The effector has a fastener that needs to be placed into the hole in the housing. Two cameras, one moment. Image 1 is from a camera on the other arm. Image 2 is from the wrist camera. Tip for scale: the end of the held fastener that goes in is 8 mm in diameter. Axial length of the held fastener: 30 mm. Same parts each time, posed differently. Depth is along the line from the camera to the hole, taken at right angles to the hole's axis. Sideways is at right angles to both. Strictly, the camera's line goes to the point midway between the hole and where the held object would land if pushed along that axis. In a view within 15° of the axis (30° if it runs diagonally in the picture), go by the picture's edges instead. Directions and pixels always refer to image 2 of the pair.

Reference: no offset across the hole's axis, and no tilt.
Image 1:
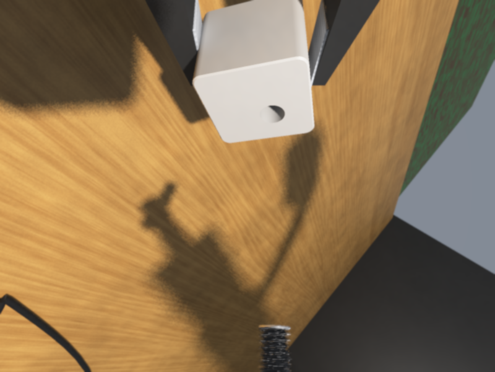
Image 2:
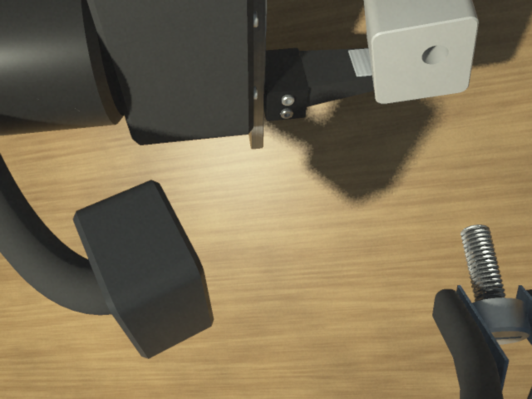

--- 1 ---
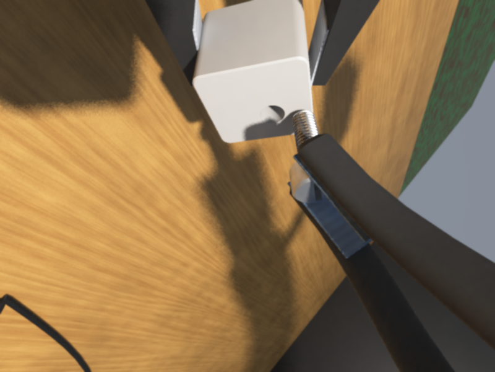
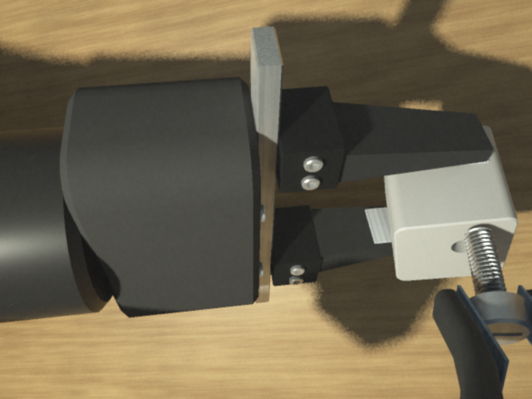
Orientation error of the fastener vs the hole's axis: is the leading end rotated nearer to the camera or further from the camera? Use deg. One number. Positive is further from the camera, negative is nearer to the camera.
6
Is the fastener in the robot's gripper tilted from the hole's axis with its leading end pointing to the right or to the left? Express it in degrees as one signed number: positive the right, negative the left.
1

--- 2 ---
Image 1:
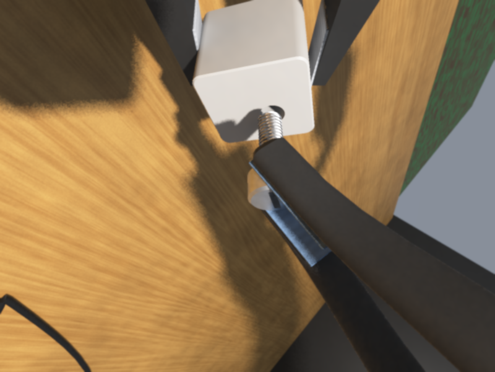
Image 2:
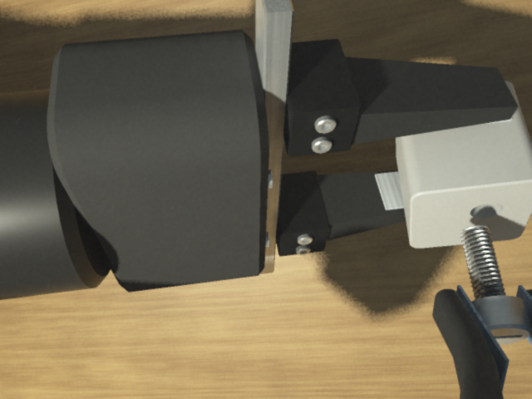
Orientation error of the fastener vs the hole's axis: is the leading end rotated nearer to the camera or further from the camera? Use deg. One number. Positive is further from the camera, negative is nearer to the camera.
3
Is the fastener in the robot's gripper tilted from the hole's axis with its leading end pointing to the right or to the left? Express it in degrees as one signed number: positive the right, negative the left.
-1

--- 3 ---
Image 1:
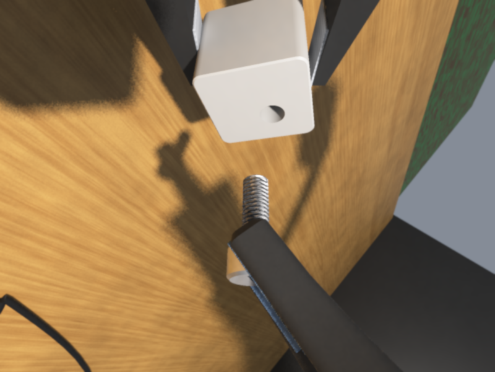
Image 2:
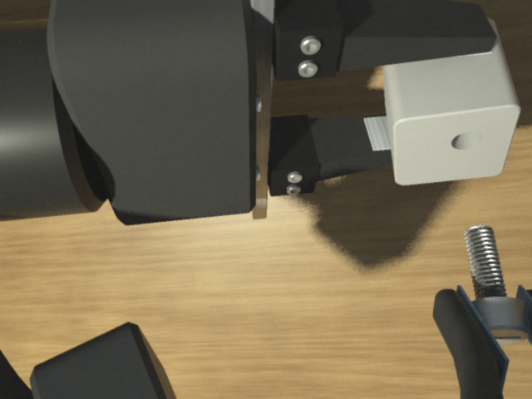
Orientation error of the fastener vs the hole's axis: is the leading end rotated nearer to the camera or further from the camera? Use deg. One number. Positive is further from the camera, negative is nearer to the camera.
2
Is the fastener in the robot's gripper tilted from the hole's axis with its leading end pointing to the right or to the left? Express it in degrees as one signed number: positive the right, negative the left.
1
